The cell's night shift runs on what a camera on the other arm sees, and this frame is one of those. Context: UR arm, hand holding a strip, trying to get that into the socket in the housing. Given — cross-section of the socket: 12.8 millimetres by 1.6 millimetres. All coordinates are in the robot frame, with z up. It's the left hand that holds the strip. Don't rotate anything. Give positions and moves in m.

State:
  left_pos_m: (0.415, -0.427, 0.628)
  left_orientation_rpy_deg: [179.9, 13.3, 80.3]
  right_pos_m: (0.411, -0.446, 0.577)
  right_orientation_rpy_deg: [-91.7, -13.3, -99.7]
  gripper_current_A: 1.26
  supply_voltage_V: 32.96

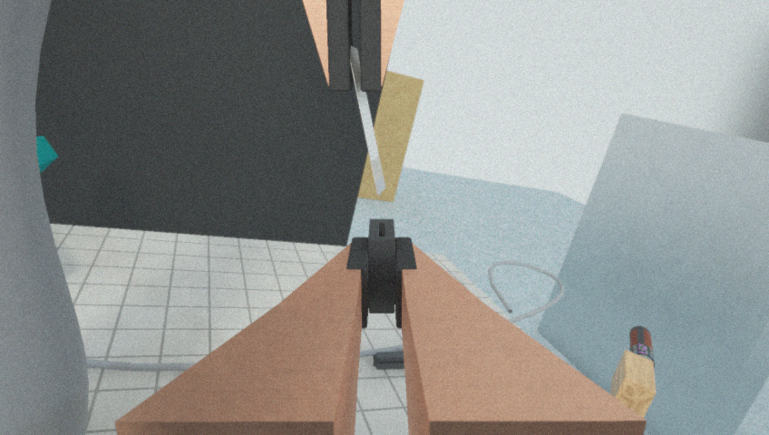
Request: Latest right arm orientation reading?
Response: [-91.7, -13.3, -99.7]
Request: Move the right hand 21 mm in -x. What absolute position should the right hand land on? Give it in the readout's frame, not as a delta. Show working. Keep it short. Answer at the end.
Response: Now at (0.411, -0.446, 0.577)
Move by (-0.021, 0.000, 0.000)
x: 0.411 - 0.021 = 0.390
y: -0.446 + 0.000 = -0.446
z: 0.577 + 0.000 = 0.577
=> (0.390, -0.446, 0.577)
